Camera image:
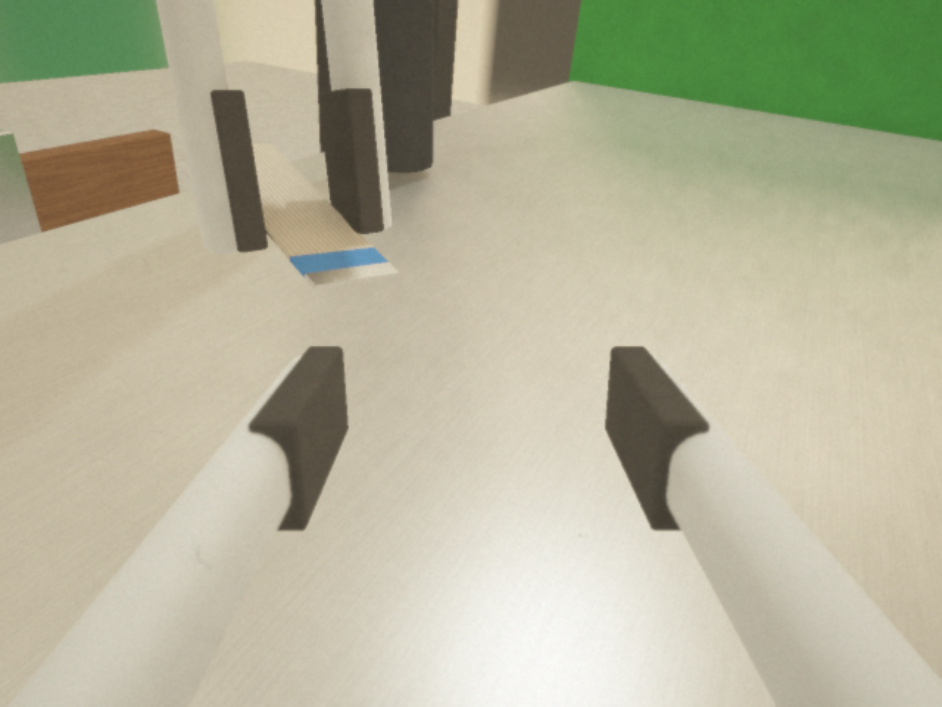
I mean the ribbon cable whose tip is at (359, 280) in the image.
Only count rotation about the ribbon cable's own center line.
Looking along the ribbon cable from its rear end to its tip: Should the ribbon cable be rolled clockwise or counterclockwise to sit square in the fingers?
clockwise
